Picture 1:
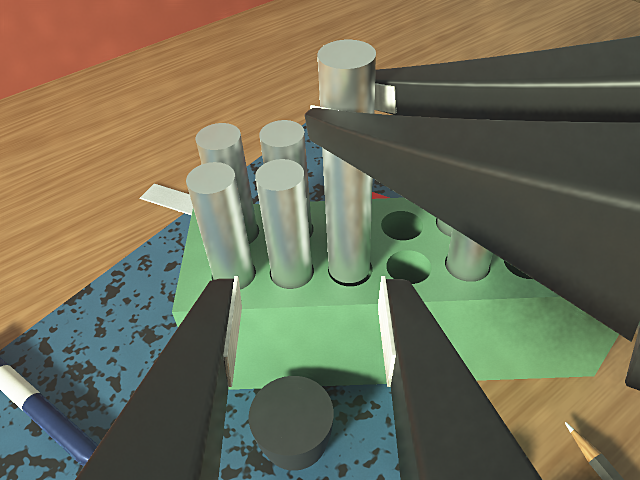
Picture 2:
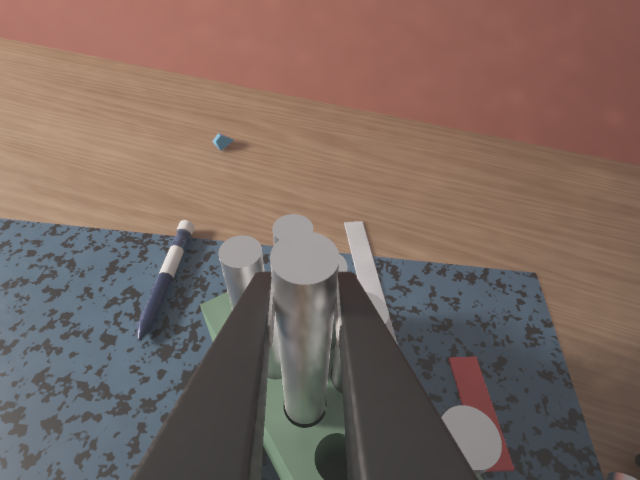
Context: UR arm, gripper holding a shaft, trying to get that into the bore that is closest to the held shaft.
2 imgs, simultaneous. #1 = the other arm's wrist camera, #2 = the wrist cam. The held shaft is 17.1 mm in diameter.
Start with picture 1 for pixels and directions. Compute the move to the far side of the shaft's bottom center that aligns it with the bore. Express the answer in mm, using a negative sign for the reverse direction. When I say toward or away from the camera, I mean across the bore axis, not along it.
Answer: 0
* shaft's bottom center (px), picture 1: [349, 266]
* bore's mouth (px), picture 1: [350, 269]
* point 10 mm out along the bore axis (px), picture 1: [350, 252]
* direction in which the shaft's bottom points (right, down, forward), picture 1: [0.05, 0.69, 0.73]
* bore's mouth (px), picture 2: [305, 405]
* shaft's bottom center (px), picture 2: [304, 403]
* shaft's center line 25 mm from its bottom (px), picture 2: [304, 378]
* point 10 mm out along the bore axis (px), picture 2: [305, 395]
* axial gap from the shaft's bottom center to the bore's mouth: 1 mm
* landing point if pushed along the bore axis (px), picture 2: [304, 404]
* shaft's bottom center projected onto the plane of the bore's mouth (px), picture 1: [349, 268]
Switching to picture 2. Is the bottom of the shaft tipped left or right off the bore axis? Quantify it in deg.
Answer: 0°
